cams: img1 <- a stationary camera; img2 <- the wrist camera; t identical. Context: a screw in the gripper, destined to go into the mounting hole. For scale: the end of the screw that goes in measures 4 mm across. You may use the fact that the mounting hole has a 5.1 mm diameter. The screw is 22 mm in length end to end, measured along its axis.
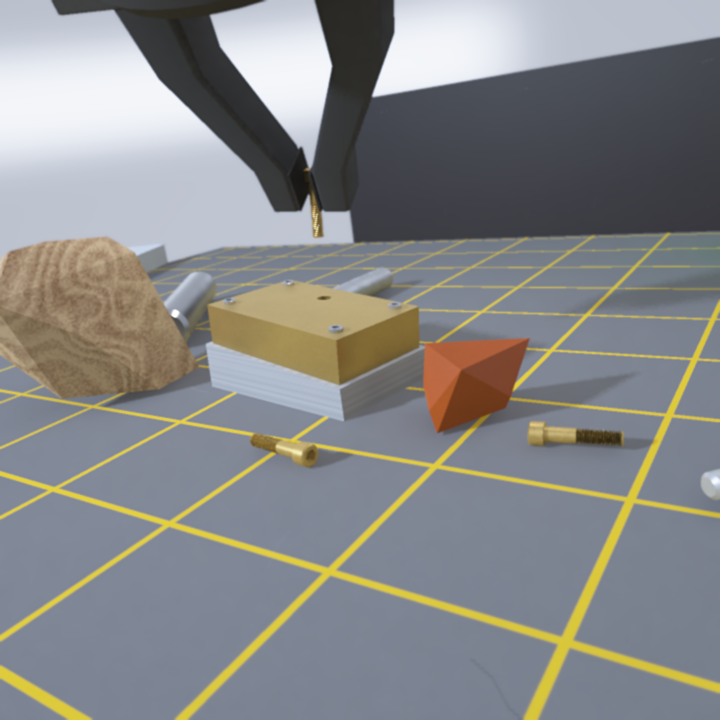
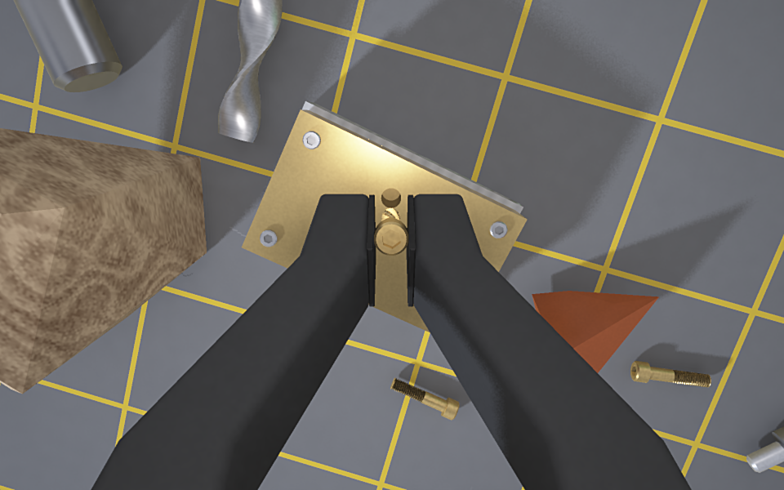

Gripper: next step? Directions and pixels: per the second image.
Move the screw 0.9 mm up in the image. Then guide it straight in.
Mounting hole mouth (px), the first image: (324, 297)
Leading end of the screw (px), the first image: (318, 236)
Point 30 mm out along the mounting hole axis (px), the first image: (317, 211)
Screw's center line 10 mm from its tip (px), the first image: (316, 206)
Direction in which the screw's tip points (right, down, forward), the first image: [0.05, 0.93, 0.37]
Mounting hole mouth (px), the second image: (391, 198)
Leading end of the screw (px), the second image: (390, 217)
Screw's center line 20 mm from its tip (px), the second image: (391, 236)
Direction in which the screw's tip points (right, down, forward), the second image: [0.00, -0.23, 0.97]
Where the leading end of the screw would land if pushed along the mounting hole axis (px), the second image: (390, 201)
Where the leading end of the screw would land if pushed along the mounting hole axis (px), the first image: (323, 298)
